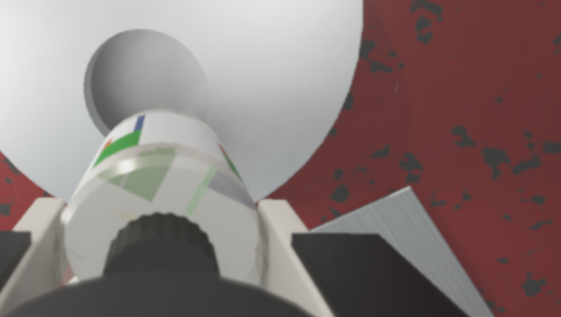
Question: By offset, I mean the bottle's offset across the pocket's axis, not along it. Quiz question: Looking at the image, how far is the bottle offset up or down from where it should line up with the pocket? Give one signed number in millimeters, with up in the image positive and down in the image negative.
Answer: -25.0 mm

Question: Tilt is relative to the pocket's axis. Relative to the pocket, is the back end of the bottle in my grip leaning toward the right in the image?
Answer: Yes

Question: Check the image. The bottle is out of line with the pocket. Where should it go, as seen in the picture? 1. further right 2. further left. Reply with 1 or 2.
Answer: 2

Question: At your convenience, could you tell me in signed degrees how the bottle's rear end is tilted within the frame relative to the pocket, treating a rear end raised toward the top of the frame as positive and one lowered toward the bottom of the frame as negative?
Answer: +7°

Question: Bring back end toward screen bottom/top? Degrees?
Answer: Toward screen bottom, 7°
